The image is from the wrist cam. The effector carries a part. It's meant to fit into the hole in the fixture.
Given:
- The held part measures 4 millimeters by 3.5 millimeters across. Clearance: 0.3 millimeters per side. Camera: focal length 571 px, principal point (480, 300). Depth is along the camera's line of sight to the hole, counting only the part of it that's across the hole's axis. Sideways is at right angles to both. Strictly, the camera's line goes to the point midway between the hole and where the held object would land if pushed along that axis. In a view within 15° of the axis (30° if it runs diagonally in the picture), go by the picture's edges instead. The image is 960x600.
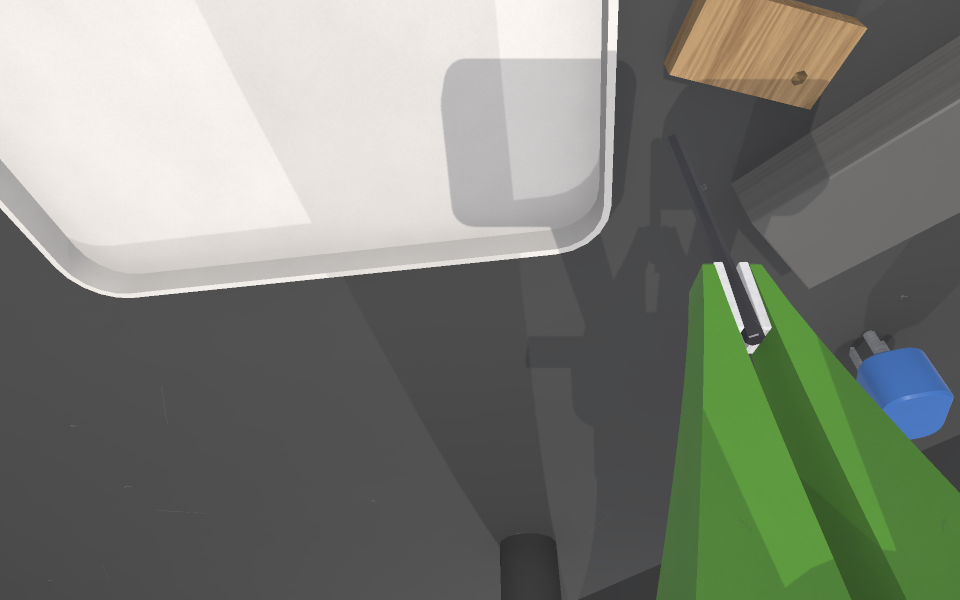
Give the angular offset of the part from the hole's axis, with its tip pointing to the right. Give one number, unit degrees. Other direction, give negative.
1
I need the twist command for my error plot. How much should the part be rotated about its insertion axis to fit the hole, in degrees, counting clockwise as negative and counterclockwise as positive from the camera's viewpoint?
-13°
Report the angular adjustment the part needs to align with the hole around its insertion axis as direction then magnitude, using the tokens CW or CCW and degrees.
CW 13
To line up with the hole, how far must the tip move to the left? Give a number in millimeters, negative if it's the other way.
-35
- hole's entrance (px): (799, 78)
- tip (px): (672, 139)
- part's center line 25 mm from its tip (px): (694, 192)
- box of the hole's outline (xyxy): [790, 70, 807, 85]
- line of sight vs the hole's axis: 37°
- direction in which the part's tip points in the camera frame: [0.00, -0.74, 0.67]
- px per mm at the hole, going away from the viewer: 2.8
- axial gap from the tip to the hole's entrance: 14 mm
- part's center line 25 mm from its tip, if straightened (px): (695, 190)
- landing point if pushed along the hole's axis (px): (662, 115)
